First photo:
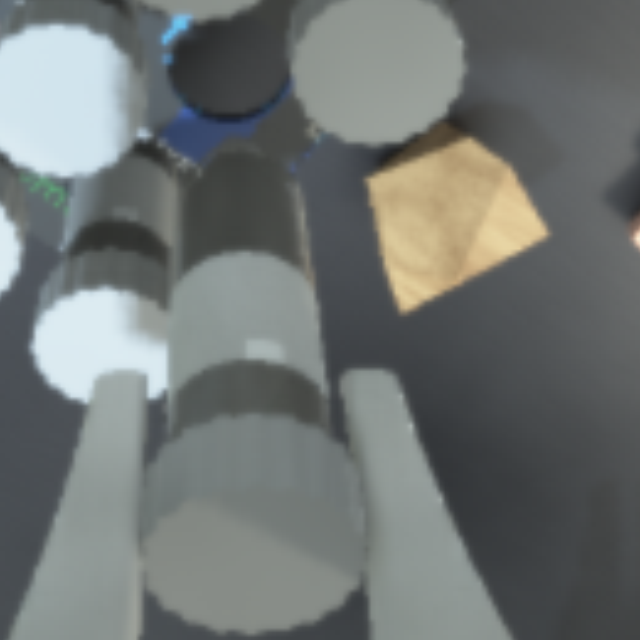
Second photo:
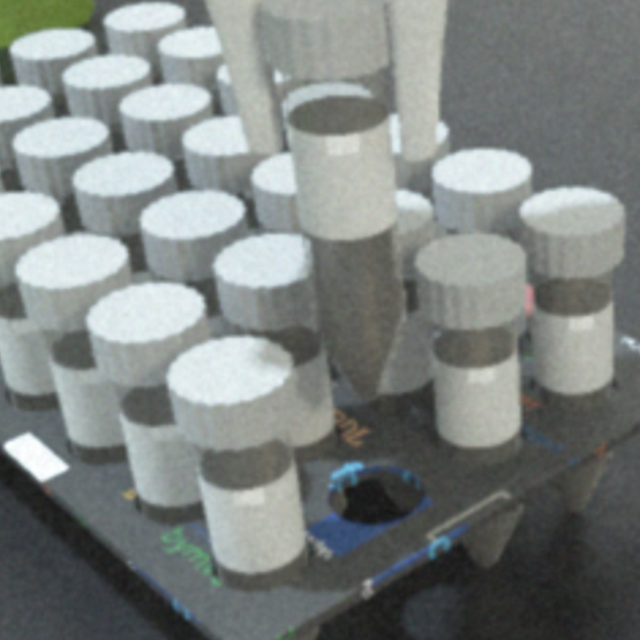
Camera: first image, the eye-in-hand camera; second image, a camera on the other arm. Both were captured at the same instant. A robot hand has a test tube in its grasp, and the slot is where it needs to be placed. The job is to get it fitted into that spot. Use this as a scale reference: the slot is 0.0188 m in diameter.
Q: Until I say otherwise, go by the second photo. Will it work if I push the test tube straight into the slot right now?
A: Yes. It's lined up and straight, so slide it straight in.
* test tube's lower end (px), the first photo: (234, 147)
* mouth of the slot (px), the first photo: (229, 69)
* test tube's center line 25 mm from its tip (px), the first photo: (239, 252)
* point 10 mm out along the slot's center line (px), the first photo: (230, 100)
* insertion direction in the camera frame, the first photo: [0.00, -0.47, 0.88]
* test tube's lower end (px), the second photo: (367, 395)
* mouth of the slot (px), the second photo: (376, 494)
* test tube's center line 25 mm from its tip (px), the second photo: (354, 276)
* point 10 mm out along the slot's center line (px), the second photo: (372, 453)
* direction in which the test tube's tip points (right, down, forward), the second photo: [0.02, 0.81, 0.58]
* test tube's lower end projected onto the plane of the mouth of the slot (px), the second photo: (377, 495)
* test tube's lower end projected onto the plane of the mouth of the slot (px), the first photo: (231, 69)
